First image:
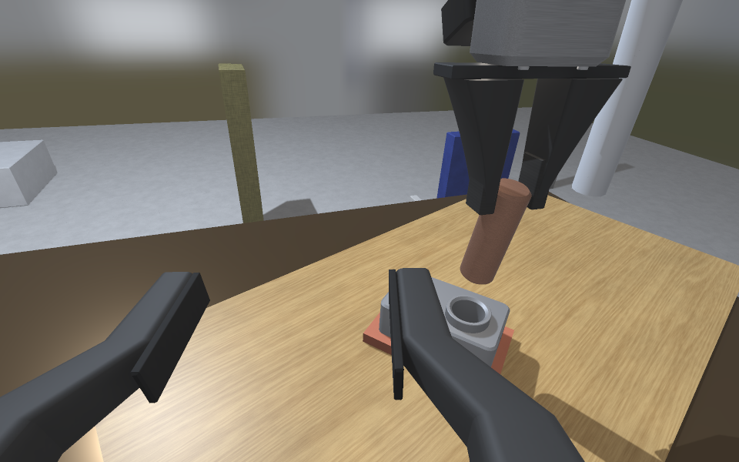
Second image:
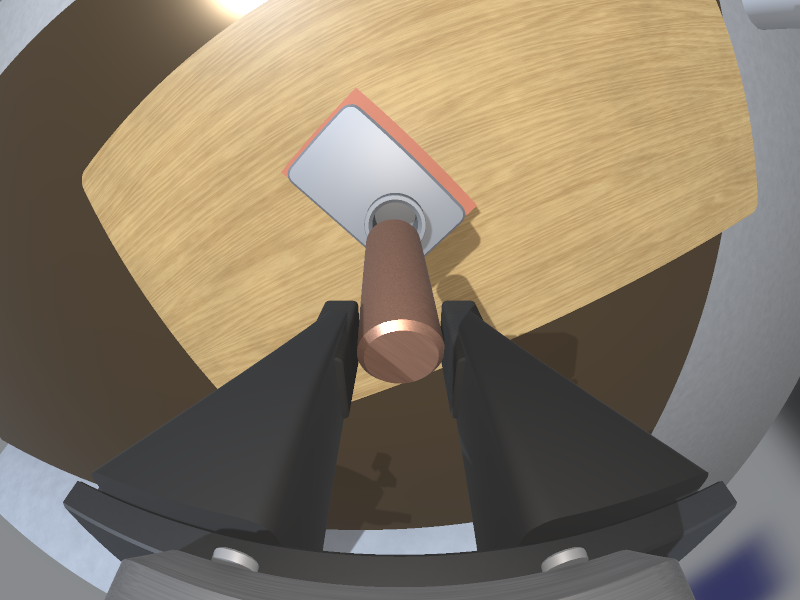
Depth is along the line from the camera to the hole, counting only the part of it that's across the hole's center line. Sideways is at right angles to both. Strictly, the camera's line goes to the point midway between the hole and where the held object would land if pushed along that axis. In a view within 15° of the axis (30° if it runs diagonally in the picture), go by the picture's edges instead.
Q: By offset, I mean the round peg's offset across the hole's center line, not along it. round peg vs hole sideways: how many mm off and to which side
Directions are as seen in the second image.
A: 0.9 mm, left
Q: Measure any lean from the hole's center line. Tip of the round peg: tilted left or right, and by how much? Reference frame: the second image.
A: Left by 1.9°
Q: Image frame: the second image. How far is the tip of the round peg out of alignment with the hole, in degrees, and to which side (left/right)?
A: 1.9 degrees, left
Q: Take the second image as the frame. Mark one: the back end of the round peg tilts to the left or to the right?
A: right
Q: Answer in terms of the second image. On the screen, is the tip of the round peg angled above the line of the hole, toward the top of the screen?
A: Yes
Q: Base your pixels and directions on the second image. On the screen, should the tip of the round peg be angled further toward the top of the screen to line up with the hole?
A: No
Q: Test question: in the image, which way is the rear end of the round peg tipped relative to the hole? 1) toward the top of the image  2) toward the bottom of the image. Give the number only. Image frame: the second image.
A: 2
